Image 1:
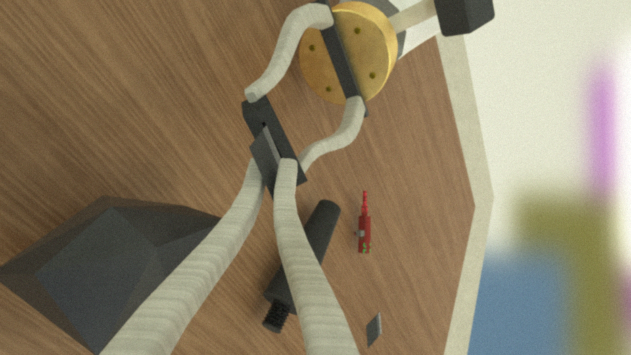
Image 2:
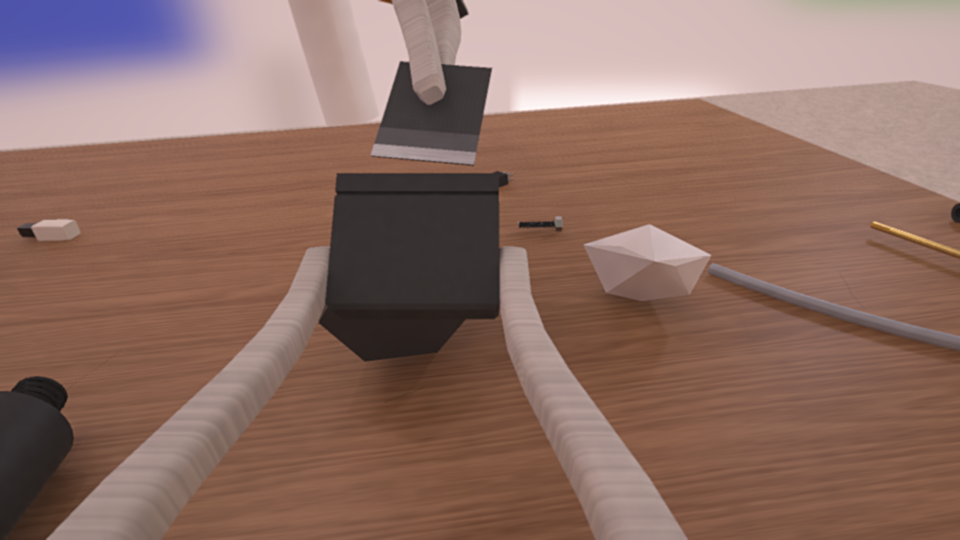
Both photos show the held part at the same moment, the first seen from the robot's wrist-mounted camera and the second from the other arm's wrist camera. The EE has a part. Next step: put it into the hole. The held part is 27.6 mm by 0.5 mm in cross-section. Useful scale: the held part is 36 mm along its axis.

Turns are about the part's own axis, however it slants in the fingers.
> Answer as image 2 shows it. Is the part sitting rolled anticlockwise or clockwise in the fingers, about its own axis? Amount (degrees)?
Clockwise, 23°
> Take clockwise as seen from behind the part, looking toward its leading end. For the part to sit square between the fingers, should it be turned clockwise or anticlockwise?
Clockwise
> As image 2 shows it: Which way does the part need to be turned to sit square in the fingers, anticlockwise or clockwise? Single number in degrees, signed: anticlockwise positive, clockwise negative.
23
